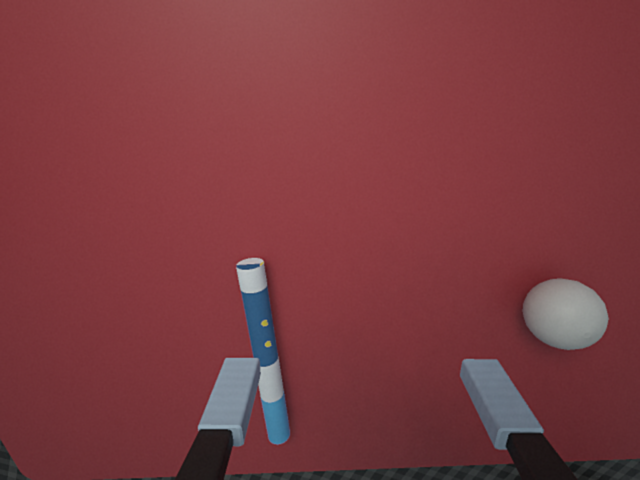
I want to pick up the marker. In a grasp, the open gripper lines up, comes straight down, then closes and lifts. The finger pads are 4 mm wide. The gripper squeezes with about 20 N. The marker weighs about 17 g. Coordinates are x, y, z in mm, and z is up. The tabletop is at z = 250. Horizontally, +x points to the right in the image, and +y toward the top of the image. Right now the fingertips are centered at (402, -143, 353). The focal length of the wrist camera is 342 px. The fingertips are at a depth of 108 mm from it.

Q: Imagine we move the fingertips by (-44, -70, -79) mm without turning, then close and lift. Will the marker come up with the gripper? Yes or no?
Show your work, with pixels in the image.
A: Open fingertips: (219, 362) and (322, 362)
Their height above the table: 24 mm
Way in: clear.
Between the pads: nothing. They close 8 mm short of it.
Answer: No

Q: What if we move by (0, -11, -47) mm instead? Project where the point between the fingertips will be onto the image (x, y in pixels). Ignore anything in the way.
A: (349, 312)

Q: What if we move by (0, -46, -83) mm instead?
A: (344, 327)

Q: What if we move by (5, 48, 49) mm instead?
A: (447, 346)

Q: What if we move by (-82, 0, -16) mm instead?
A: (131, 331)

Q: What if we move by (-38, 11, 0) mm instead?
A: (235, 335)

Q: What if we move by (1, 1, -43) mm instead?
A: (352, 294)

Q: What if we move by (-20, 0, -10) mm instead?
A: (299, 344)

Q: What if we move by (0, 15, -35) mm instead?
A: (353, 272)
